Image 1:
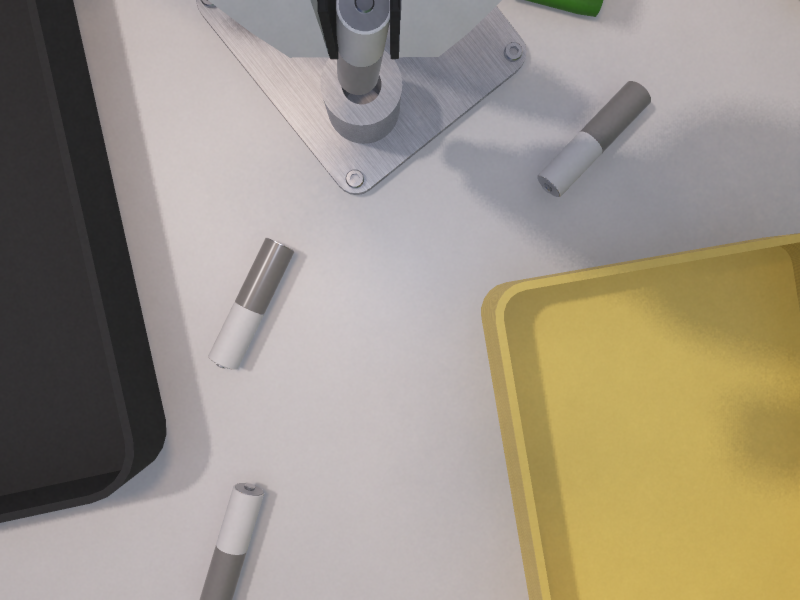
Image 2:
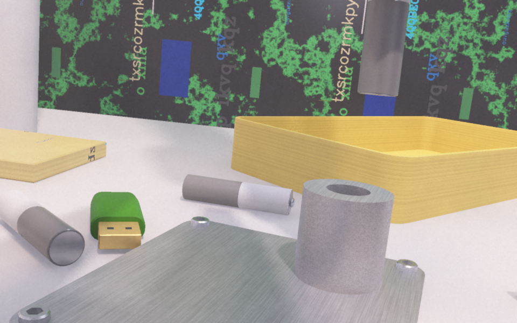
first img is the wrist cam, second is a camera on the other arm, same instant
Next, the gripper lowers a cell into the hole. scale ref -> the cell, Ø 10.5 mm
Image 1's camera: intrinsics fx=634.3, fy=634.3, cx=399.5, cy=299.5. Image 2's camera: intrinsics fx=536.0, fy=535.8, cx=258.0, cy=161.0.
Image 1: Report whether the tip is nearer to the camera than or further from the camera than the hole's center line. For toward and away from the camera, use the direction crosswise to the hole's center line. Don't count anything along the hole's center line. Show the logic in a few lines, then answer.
Image 1: tip at x=357, y=74, hole at x=361, y=84
Image 2: tip at x=377, y=94, hole at x=348, y=189
Let g be the gap along the axis, d the offset away from image 1's camera, and s the offset to the right in image 1
s ≈ -0.7 mm
In image 1 it looks 2.4 mm out along the axis: 0.3 g + 0.95 d + 0.01 s = 2.4
In image 2 it looks 25.8 mm out along the axis: 0.97 g - 0.17 d + 0.15 s = 25.8
Solving: g = 25.7 mm, d = -5.6 mm
Final answer: Nearer
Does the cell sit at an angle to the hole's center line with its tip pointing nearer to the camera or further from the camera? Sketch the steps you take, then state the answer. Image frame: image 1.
If it were straight, the cell would be seen about 18° from end-on
It's seen about 16° from end-on
Its upper end leans 18 - 16 = 2° nearer to the camera, so its tip points further from the camera
Final answer: Further
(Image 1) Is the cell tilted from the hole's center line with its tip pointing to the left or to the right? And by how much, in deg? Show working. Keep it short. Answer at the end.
Tip at x=357, y=74
30 mm back along its center line: x=361, y=32
If it were straight, that would be at x=352, y=26
The difference has a component of 8.4 px to the right
At about 4.83 px/mm, that's 8.4 / 4.83 = 1.7 mm
Its upper end leans asin(1.7 / 30) = 3° that way, so its tip points to the left
Final answer: Left, 3°
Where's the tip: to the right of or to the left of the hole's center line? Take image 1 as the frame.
Left
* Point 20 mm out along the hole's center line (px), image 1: x=359, y=60
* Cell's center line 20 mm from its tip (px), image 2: x=386, y=17
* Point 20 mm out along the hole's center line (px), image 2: x=358, y=115
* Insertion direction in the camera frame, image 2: [-0.09, 0.98, 0.19]
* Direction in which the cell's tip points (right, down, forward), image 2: [-0.09, 0.99, 0.12]
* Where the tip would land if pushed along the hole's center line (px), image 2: x=364, y=188
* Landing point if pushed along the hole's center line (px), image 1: x=361, y=103
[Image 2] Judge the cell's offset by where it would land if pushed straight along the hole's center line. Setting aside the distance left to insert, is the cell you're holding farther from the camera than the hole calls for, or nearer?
Farther
